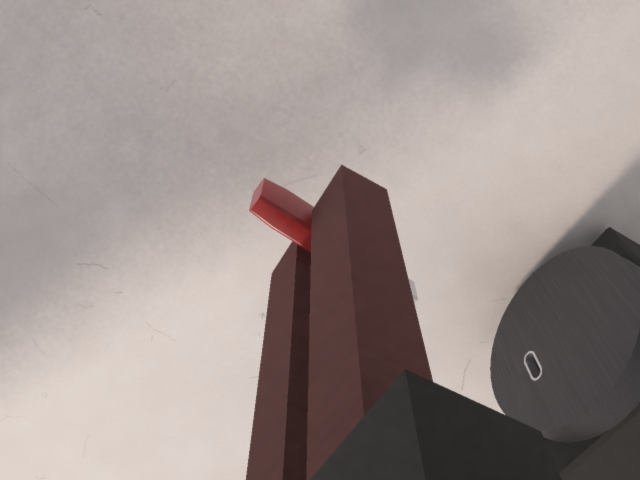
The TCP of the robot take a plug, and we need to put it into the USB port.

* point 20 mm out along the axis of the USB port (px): [473, 336]
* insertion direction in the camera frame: [0.86, 0.44, 0.25]

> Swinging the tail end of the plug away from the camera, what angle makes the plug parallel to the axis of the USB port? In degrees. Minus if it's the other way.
2

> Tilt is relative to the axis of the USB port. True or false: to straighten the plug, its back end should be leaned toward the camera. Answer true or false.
false
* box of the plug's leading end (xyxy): [408, 282, 418, 304]

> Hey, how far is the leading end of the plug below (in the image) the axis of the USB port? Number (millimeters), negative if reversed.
-3
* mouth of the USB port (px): [532, 365]
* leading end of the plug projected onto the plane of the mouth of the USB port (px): [547, 360]
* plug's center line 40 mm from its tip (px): [276, 206]

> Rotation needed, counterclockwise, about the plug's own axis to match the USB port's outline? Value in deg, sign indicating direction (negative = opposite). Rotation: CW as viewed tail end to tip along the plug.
1

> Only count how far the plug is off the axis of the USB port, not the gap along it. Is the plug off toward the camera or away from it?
toward

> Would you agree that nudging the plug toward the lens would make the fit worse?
Yes
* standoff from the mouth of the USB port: 43 mm
